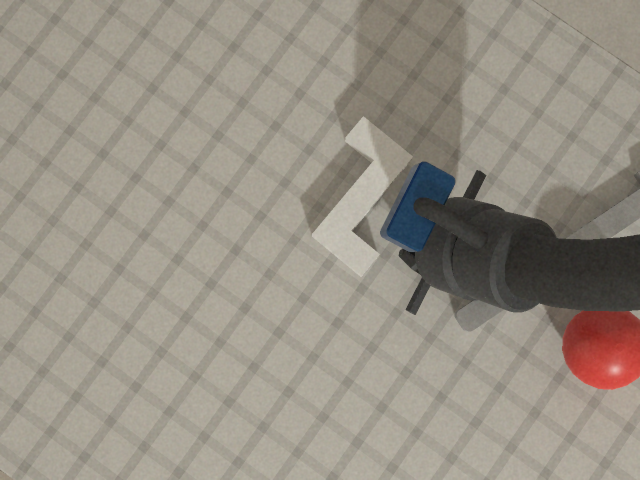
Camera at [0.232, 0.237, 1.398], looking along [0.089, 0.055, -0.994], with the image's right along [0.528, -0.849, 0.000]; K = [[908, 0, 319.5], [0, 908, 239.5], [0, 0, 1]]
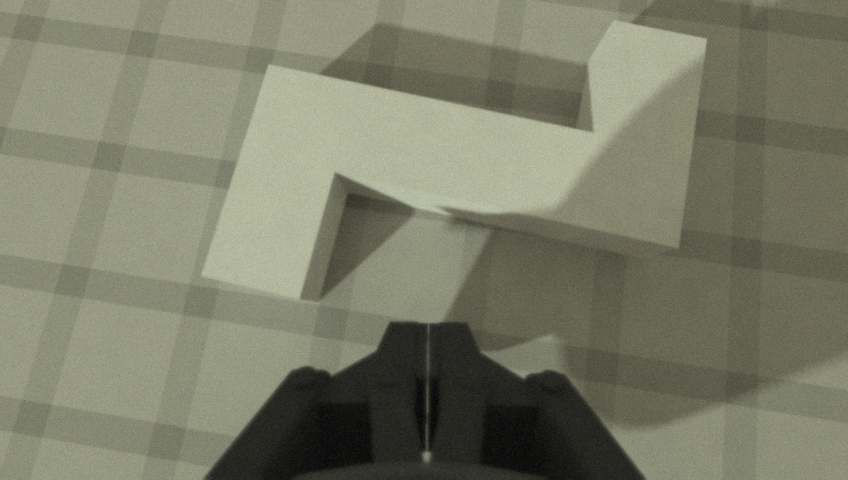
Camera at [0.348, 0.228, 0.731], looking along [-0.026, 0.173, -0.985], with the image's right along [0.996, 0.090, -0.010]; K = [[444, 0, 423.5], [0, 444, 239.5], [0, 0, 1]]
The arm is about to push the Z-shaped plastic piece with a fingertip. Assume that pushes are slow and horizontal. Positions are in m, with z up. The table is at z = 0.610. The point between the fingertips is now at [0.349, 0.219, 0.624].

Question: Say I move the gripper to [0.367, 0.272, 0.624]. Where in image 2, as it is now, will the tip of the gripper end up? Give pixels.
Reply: [520, 151]

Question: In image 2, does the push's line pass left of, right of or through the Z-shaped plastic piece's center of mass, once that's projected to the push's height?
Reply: Right of it

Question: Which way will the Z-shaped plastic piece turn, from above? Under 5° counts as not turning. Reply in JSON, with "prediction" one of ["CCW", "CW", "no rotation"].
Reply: {"prediction": "CCW"}

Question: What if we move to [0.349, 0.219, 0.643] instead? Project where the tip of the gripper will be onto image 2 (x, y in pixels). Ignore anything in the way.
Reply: [427, 367]

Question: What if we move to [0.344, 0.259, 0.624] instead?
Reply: [424, 191]

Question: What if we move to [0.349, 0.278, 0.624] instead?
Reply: [448, 124]
